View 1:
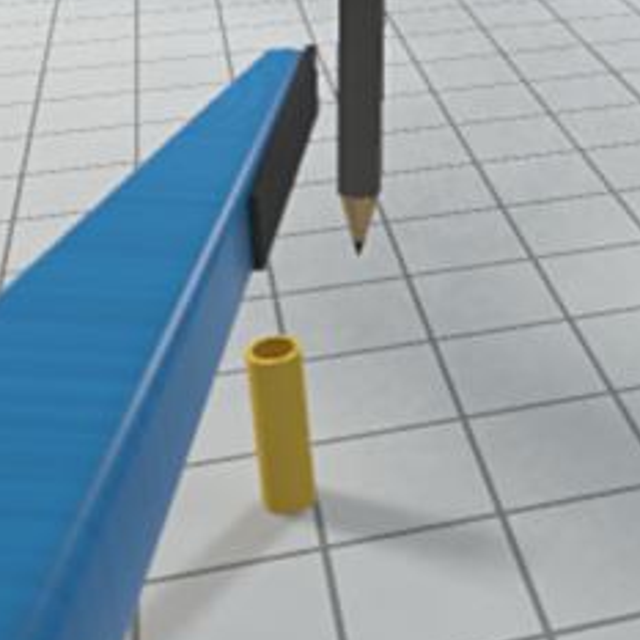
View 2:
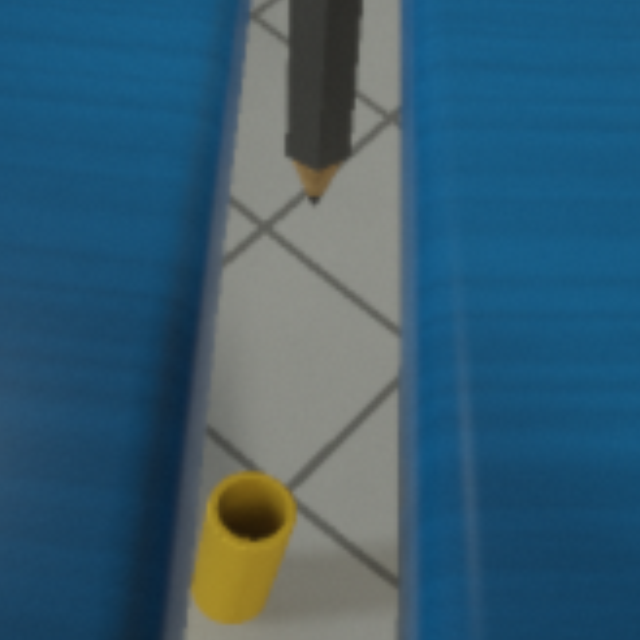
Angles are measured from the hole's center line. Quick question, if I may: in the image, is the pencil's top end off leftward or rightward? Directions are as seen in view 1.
It is off 5° rightward.
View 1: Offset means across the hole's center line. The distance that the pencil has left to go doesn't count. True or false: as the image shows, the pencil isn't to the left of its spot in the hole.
True
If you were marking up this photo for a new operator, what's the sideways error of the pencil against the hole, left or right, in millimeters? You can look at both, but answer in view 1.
Right, 21 mm
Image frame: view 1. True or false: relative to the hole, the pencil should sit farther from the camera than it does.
True
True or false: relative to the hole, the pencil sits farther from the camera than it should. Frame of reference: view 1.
False
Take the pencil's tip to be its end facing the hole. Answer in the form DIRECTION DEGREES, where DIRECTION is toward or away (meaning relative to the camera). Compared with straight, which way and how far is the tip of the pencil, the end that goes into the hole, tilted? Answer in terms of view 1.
toward 3
